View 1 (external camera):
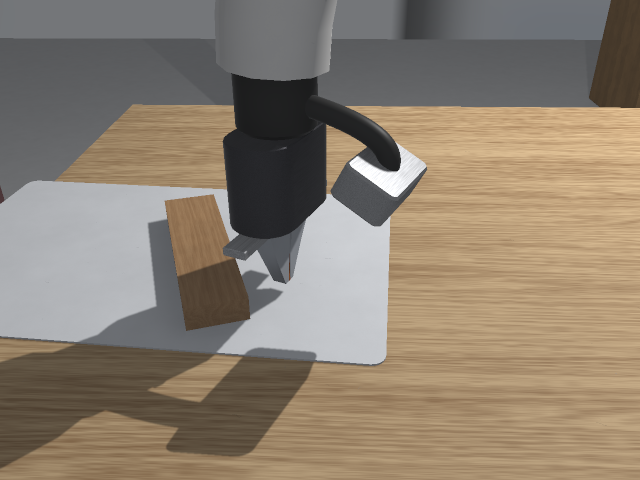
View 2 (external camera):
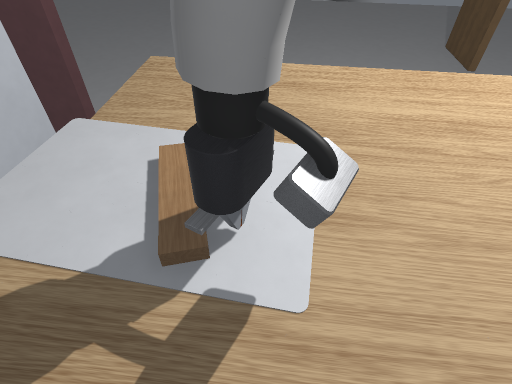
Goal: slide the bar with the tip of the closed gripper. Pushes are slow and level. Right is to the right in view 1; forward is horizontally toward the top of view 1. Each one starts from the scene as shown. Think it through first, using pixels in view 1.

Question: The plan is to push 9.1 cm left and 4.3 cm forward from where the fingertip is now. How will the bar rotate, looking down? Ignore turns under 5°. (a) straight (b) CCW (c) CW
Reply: Center of mass: [201, 252]
Path: [283, 279] to [172, 249]
Looking along the push, its line passes 0.6 cm left of the center of mass.
Pushing on the left turns it clockwise.
Answer: c

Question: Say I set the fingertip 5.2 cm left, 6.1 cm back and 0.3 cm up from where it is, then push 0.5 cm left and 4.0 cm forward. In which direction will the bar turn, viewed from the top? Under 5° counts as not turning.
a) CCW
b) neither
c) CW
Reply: Center of mass: [201, 252]
Path: [197, 329] to [200, 293]
Looking along the push, its line passes 0.1 cm right of the center of mass.
That leaves almost no lever to turn it.
Answer: b

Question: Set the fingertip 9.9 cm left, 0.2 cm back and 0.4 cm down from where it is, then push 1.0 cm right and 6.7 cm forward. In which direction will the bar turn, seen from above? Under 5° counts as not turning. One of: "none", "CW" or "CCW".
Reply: Center of mass: [201, 252]
Path: [149, 286] to [181, 240]
Looking along the push, its line passes 2.6 cm left of the center of mass.
Pushing on the left turns it clockwise.
Answer: CW
